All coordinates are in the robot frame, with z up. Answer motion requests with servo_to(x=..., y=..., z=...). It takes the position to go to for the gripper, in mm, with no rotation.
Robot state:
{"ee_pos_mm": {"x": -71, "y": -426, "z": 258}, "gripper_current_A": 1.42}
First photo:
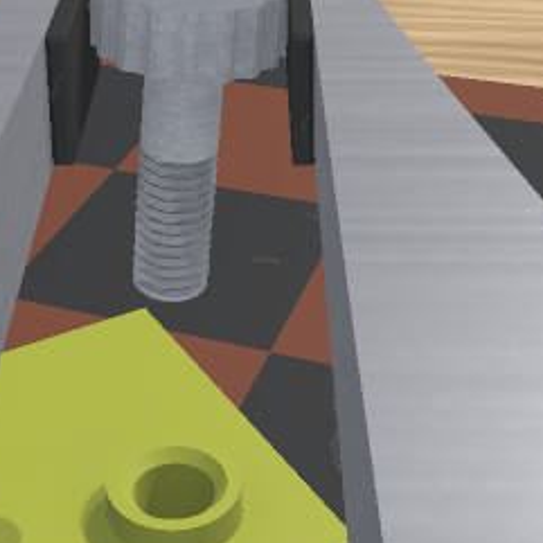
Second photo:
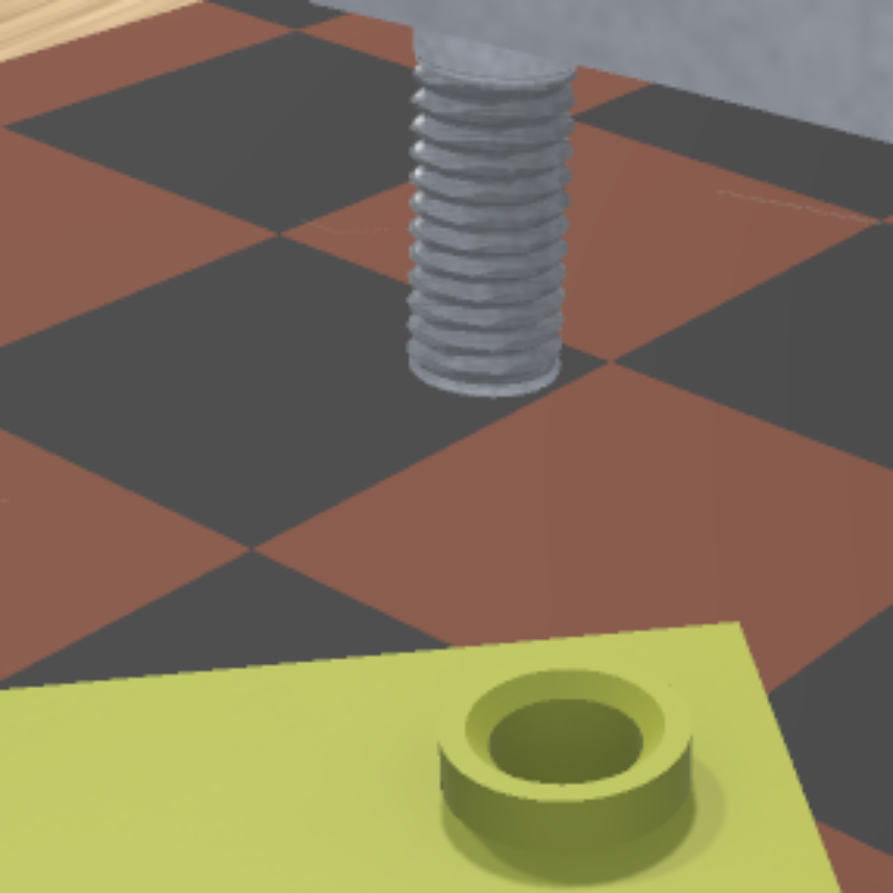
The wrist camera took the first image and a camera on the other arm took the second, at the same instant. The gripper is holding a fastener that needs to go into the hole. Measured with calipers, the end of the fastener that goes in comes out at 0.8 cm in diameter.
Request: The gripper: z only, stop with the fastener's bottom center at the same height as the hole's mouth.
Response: servo_to(x=-71, y=-426, z=237)
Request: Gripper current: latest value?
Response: 1.42 A
